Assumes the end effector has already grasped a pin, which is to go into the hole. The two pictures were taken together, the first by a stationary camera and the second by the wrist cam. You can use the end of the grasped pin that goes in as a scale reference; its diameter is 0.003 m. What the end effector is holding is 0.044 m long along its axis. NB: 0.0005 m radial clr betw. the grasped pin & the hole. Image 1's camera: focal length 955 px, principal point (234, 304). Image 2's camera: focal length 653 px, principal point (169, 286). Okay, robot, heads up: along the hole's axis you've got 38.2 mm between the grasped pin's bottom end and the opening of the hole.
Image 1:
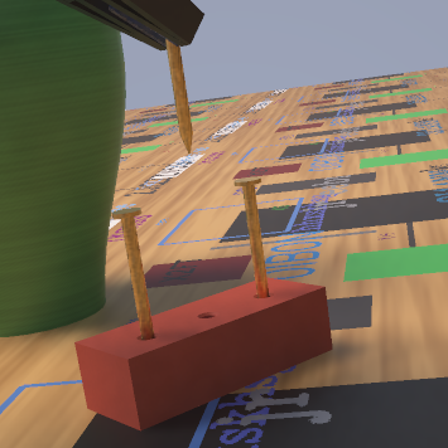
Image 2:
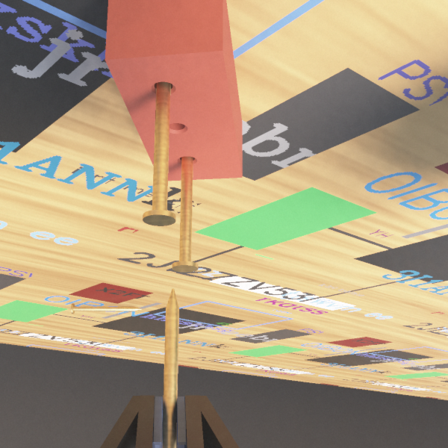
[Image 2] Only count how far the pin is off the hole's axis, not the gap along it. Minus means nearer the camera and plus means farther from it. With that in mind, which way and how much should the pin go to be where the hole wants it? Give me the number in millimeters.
-2 mm
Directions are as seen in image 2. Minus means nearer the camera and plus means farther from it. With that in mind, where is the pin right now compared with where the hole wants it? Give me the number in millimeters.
+2 mm
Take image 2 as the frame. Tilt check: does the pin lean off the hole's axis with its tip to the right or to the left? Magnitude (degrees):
0°
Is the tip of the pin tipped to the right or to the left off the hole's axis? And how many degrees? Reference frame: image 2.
0°
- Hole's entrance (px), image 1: (208, 315)
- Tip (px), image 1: (189, 153)
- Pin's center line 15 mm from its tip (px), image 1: (179, 86)
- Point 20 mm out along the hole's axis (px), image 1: (195, 233)
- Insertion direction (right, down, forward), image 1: [0.14, 0.95, 0.27]
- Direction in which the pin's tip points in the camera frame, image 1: [0.14, 0.95, 0.27]
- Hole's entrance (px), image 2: (176, 128)
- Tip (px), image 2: (173, 288)
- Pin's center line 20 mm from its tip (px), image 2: (170, 379)
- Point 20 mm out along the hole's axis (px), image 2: (174, 208)
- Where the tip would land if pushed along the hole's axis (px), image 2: (177, 131)
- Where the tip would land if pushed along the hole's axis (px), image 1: (213, 313)
